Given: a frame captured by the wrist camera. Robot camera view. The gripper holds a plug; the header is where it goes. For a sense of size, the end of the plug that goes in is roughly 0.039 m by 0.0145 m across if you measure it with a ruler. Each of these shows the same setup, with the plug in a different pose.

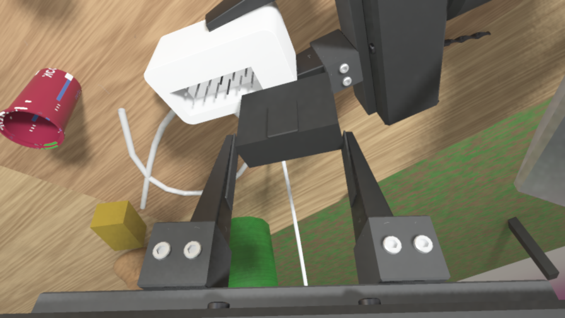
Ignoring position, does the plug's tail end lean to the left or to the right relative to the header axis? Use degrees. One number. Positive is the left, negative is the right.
0
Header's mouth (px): (217, 93)
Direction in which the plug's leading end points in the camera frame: [-0.02, -0.80, 0.60]

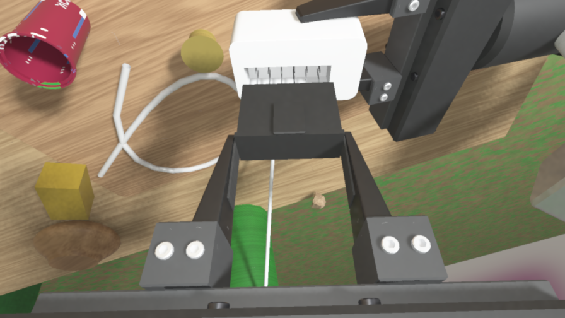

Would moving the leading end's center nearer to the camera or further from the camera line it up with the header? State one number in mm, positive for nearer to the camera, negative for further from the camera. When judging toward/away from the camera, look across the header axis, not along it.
0

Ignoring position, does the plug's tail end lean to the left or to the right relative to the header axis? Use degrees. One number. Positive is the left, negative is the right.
0
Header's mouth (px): (287, 80)
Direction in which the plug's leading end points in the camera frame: [-0.02, -0.80, 0.60]
